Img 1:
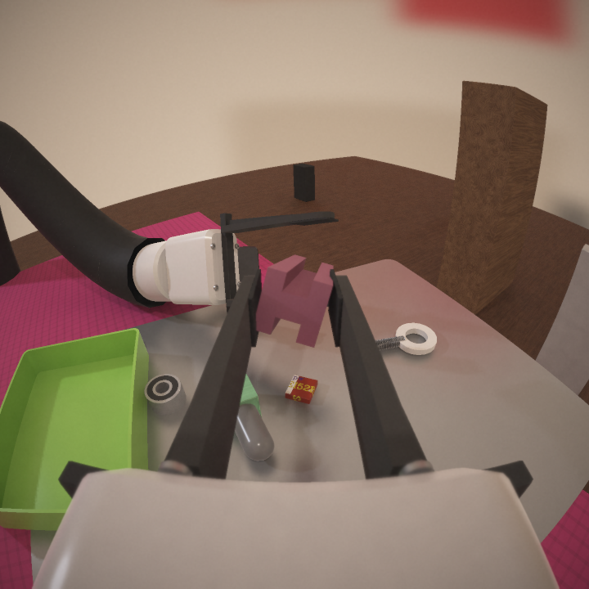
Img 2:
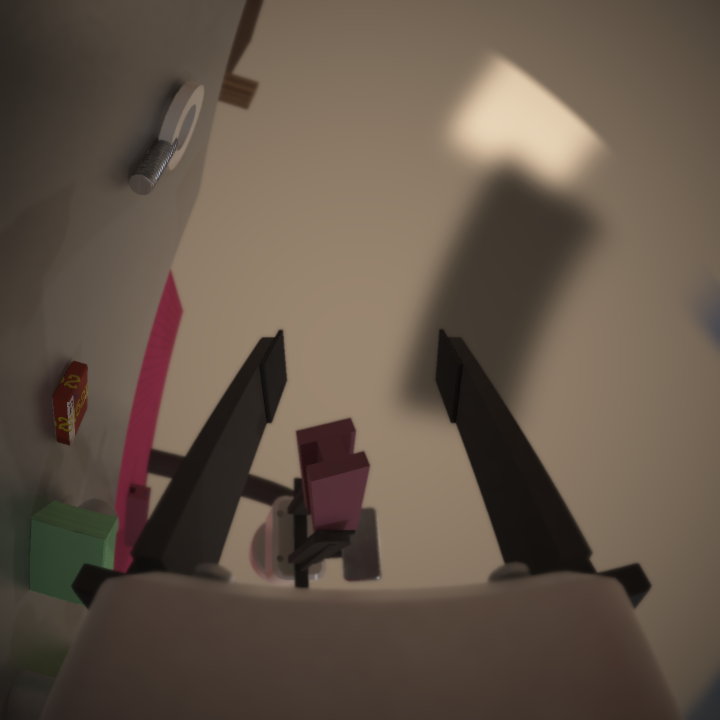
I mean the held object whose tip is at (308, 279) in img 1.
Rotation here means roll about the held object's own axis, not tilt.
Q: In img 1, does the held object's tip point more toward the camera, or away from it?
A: away
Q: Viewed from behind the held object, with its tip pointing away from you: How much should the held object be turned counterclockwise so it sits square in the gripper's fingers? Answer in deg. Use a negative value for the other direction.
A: +15
